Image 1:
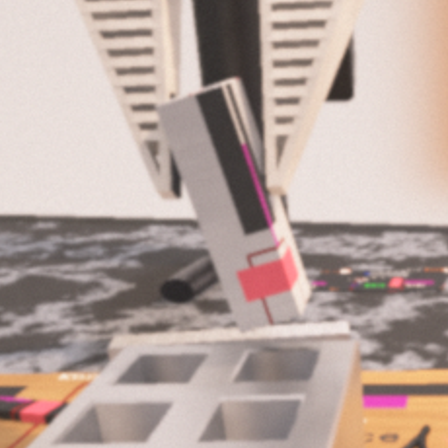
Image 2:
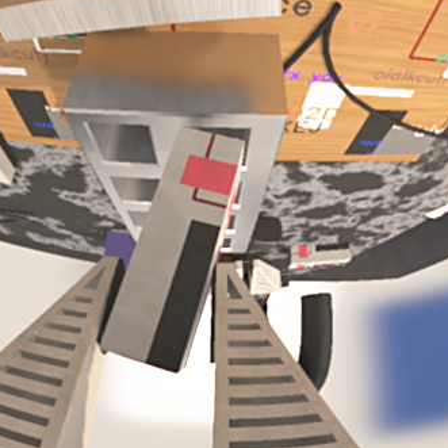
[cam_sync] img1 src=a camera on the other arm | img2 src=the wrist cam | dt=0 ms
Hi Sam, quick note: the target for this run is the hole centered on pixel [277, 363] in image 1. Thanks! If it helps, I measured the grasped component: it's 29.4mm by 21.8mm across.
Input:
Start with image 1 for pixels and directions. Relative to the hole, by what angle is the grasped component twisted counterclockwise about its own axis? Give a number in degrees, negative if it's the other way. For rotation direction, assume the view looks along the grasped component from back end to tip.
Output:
+1
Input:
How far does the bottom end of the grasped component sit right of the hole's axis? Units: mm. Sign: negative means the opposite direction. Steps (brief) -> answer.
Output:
Tip at [276, 312], hole at [277, 363]
Gap along the axis ≈ 12.3 mm
Pushed straight in, it lands at [280, 346]
Its miss has a component of 4.6 px right
Scale that way ≈ 2.9 px/mm
Offset = 4.6 / 2.9 = 1.6 mm
=> +1.6
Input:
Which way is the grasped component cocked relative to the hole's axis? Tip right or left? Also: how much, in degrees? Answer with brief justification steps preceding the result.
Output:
Tip at [276, 312]
50 mm back along its center line: [225, 168]
If it were straight, that would be at [261, 161]
The difference has a component of 36.5 px left
At about 3.1 px/mm, that's 36.5 / 3.1 = 11.8 mm
Its back end leans asin(11.8 / 50) = 14° that way, so its tip points right
=> Right, 14°
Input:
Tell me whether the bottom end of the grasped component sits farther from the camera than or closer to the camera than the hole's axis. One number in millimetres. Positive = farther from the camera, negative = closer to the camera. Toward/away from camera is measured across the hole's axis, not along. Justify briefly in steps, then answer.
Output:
Image 1: tip at [276, 312], hole at [277, 363]
Image 2: tip at [212, 154], hole at [217, 150]
Let g be the gap along the axis, d the offset away from image 1's camera, and s the offset to the right in image 1
s ≈ 1.6 mm
In image 1 it looks 17.5 mm out along the axis: 0.95 g + 0.31 d = 17.5
In image 2 it looks 1.4 mm out along the axis: 0.87 g - 0.49 d - 0.09 s = 1.4
Solving: g = 12.3 mm, d = 18.7 mm
=> +18.7
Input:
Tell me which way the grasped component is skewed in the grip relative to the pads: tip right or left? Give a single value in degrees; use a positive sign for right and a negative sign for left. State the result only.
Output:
+14
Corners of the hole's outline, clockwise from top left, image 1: [249, 349], [320, 347], [308, 379], [230, 381]
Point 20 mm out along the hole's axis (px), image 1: [271, 305]
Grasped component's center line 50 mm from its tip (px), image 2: [170, 288]
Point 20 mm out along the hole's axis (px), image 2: [216, 194]
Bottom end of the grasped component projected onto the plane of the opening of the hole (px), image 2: [213, 125]
